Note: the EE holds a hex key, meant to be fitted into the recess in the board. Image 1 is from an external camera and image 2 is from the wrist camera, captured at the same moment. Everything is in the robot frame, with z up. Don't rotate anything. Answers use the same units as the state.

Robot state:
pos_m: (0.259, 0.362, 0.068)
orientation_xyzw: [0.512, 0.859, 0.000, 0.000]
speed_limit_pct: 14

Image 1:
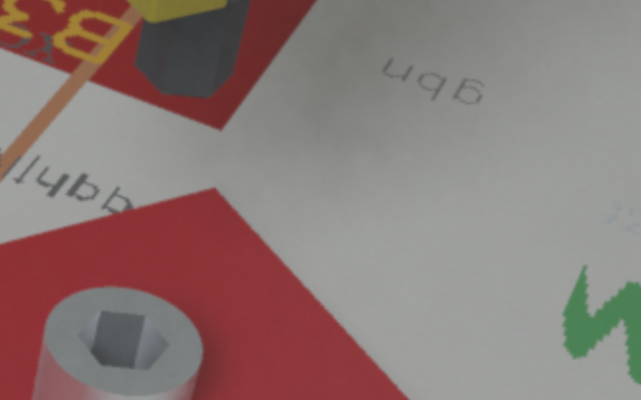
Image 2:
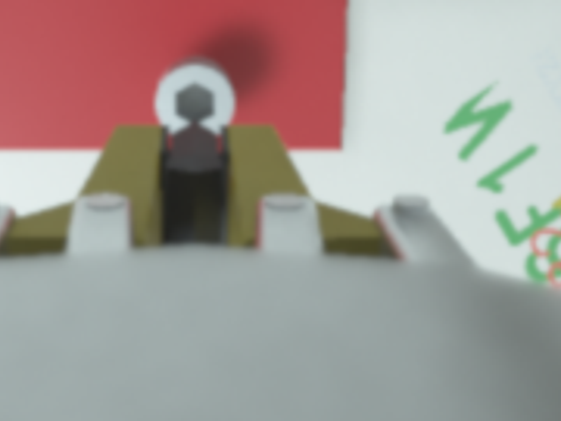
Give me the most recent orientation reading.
[0.512, 0.859, 0.000, 0.000]
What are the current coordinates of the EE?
(0.259, 0.362, 0.068)
